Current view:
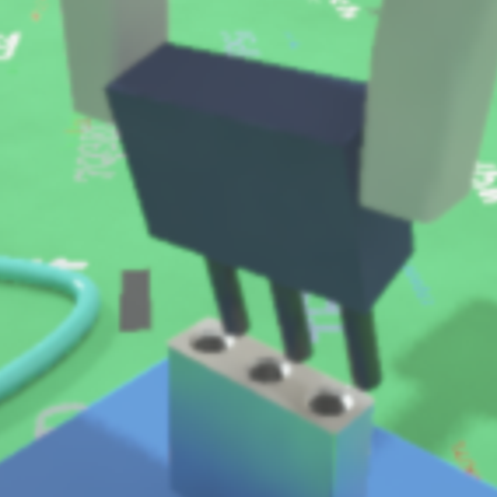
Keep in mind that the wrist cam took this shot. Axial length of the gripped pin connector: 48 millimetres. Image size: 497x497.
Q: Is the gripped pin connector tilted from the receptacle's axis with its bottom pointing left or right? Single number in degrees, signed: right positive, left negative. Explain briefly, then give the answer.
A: Bottom at (298, 352)
30 mm back along its center line: (266, 198)
If it were straight, that would be at (307, 173)
The difference has a component of 39.4 px left
At about 7.23 px/mm, that's 39.4 / 7.23 = 5.4 mm
Its top leans asin(5.4 / 30) = 10° that way, so its bottom points right
So: 10
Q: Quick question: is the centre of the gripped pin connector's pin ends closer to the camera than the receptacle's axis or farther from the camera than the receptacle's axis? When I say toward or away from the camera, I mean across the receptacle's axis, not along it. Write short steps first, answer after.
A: Bottom at (298, 352), receptacle at (266, 370)
Gap along the axis ≈ 5.7 mm
Pushed straight in, it lands at (297, 383)
Its miss has a component of 12.0 px closer to the camera
Scale that way ≈ 3.86 px/mm
Offset = 12.0 / 3.86 = 3.1 mm
So: closer
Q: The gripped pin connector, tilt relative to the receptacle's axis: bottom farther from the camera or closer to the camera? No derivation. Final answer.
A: farther
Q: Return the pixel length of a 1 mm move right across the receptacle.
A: 6.3
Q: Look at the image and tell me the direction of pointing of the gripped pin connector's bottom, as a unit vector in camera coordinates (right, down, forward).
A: [0.16, 0.82, 0.55]
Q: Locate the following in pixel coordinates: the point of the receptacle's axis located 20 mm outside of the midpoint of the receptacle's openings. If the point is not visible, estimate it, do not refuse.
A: (270, 259)
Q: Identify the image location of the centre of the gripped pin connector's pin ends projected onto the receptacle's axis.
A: (267, 339)
